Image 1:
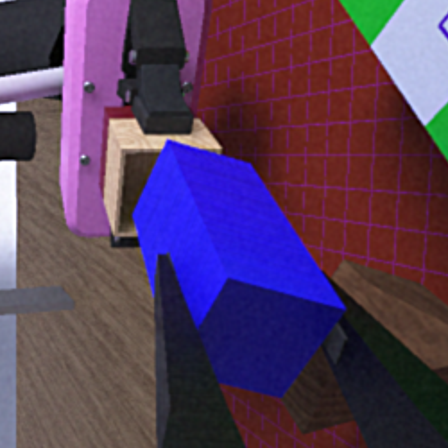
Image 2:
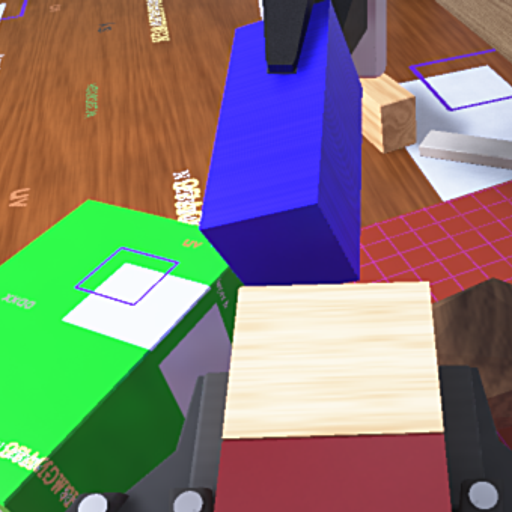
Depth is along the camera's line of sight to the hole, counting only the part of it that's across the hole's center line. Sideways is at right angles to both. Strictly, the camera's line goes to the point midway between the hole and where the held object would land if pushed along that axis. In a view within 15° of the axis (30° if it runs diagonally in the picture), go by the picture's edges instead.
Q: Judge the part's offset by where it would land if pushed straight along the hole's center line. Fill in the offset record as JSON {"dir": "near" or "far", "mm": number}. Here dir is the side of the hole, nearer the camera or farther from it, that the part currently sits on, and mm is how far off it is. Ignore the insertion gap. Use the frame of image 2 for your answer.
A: {"dir": "far", "mm": 3}

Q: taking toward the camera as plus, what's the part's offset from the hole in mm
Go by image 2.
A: -3 mm

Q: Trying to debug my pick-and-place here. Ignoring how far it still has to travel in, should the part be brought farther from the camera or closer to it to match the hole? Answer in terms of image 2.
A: Closer

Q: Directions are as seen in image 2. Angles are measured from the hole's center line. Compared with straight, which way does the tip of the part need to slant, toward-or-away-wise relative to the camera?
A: Toward the camera

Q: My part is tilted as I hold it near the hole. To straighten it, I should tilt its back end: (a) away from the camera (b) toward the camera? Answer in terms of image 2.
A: a

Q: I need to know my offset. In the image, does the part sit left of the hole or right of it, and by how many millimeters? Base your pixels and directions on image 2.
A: Left of it, 13 mm
